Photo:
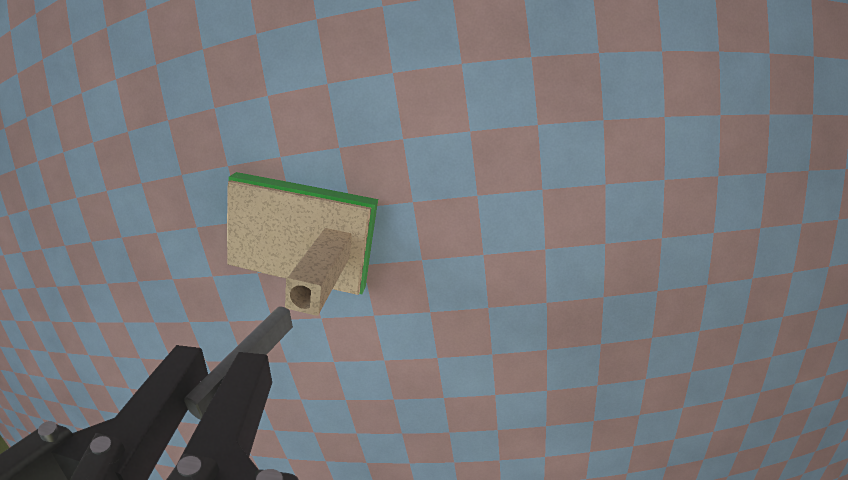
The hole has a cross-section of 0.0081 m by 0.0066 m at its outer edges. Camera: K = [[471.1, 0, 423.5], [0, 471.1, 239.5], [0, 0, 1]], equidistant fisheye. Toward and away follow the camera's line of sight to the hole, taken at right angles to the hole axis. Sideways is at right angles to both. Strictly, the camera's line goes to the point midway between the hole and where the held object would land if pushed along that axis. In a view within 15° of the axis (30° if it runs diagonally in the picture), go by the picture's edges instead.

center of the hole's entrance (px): [302, 297]
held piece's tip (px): [286, 316]
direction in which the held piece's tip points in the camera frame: [0.37, -0.45, 0.81]
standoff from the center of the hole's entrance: 11 mm
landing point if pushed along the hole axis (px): [298, 296]

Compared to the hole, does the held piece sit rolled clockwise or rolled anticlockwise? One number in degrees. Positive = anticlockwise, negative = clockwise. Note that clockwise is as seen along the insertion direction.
9

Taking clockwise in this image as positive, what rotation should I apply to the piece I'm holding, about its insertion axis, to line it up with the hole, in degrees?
+9°

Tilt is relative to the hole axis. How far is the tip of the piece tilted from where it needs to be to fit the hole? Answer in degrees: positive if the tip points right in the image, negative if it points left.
+10°

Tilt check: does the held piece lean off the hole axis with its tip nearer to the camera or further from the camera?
nearer
